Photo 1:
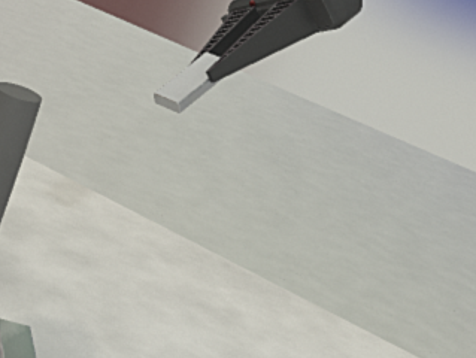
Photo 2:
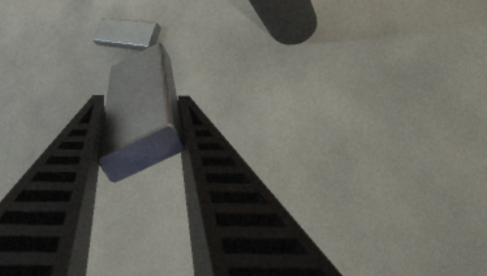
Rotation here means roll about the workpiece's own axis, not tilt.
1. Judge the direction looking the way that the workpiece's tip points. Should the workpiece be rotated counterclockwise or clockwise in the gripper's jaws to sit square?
Clockwise
